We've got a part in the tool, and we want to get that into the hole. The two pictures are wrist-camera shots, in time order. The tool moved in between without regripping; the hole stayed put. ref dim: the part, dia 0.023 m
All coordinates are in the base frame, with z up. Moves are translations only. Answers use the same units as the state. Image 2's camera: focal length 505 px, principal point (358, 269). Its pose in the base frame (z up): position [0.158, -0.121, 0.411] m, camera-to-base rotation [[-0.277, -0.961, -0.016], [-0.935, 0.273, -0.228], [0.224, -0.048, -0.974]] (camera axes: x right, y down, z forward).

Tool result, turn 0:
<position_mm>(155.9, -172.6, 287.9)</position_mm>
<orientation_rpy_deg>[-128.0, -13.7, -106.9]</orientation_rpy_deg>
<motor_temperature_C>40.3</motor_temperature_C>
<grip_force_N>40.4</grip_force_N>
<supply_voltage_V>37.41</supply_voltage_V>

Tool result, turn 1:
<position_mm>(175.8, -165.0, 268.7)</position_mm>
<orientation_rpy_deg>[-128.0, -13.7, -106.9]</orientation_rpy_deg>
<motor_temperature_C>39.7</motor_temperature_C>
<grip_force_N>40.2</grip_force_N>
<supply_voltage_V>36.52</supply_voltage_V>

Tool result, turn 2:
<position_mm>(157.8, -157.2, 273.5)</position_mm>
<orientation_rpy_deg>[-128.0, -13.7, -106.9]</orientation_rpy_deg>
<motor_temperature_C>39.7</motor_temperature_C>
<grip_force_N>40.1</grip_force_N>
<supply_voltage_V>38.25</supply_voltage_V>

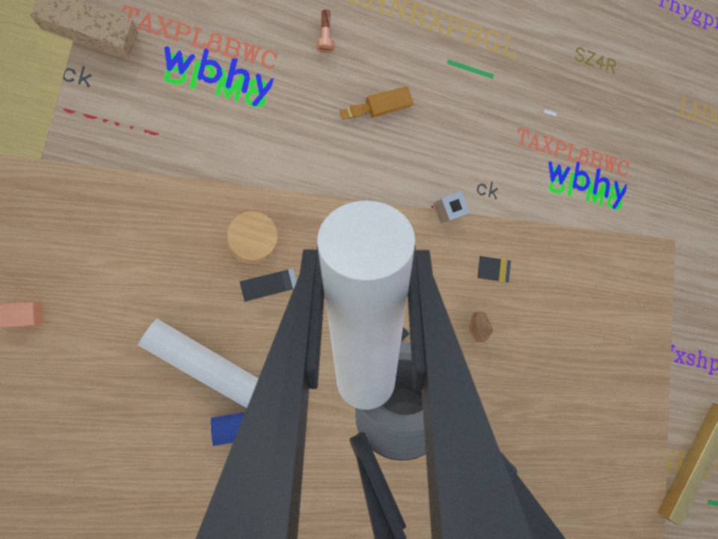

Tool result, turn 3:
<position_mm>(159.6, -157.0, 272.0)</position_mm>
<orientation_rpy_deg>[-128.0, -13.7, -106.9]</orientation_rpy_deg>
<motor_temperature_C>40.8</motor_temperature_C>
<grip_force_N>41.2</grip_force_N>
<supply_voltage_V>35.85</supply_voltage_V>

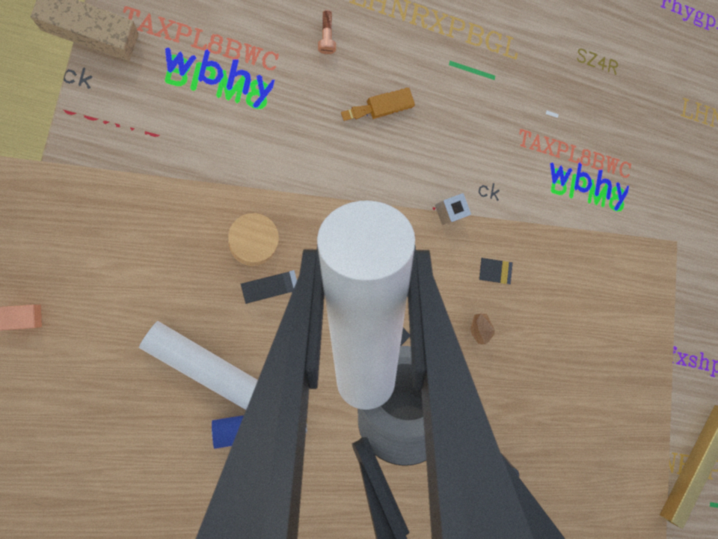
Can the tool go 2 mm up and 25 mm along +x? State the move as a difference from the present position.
(25.0, 0.0, 2.0)
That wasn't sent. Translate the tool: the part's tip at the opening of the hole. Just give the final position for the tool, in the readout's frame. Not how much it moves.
(151.7, -171.9, 274.3)
